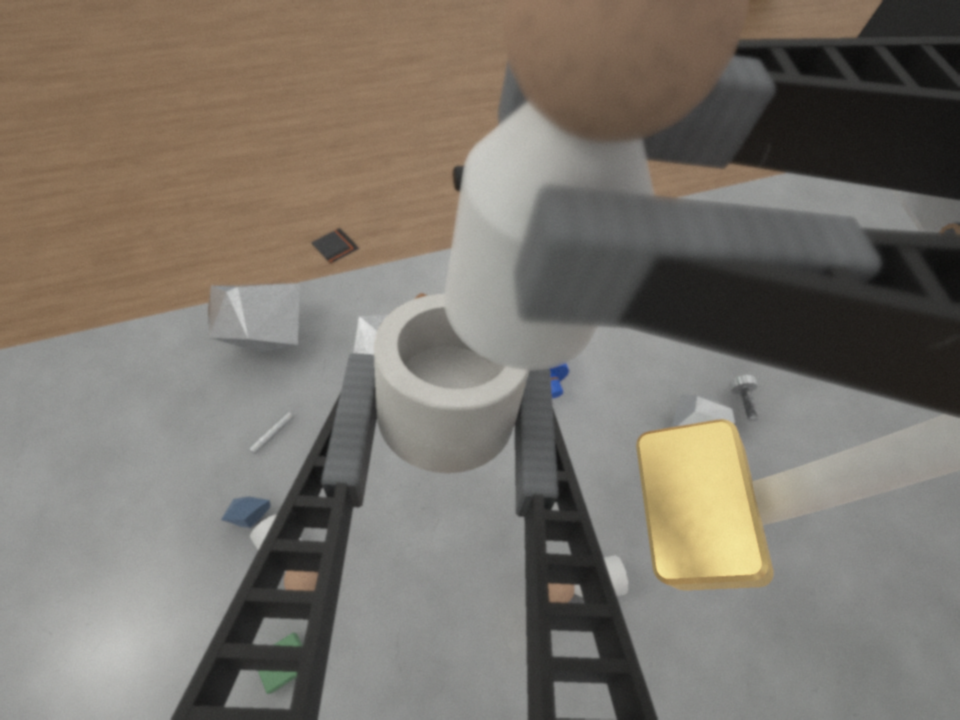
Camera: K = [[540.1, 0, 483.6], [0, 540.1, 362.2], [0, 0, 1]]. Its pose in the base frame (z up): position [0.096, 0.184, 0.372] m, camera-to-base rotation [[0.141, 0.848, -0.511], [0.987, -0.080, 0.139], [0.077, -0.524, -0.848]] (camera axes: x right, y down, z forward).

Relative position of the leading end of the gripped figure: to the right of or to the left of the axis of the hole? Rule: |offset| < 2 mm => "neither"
Right
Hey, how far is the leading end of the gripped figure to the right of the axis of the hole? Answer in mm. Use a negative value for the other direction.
10.4
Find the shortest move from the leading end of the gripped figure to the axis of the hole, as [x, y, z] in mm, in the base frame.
[-17.9, -5.8, -2.6]
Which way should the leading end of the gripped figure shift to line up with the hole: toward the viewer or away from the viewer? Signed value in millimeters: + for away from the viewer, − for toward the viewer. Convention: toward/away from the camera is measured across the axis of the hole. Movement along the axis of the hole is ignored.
16.0
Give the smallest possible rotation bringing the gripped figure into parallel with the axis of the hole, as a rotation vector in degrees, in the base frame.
[1, -9, 1]
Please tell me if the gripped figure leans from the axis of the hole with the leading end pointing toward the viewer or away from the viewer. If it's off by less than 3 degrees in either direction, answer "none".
Away
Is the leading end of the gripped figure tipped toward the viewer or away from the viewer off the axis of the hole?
Away
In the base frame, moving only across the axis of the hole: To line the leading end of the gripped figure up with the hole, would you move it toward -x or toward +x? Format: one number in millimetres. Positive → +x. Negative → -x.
-17.9
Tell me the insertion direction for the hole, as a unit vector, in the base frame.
[0.17, -0.07, -0.98]
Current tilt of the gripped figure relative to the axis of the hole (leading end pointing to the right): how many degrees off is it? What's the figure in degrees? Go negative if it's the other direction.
-3.4
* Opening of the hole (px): [454, 345]
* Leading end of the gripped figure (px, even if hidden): [520, 307]
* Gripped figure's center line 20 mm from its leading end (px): [555, 203]
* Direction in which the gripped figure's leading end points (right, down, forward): [-0.16, 0.54, 0.82]
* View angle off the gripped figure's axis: 41.3 degrees
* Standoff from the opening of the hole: 27.4 mm
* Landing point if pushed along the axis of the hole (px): [495, 413]
